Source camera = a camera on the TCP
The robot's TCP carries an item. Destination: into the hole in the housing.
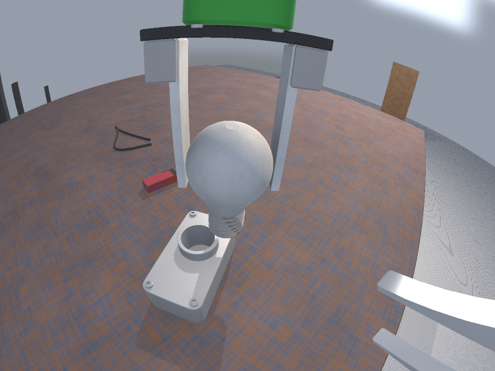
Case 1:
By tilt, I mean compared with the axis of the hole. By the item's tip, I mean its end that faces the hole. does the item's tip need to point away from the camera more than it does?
no

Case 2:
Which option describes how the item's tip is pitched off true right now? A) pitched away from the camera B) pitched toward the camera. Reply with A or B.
A

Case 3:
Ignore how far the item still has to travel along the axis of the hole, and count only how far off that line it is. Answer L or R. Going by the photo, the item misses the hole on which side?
R

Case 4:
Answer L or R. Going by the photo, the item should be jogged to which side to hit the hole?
L

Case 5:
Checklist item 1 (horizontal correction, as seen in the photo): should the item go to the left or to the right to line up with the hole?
Left

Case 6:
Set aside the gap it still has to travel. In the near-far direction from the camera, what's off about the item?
It's too far from the camera.
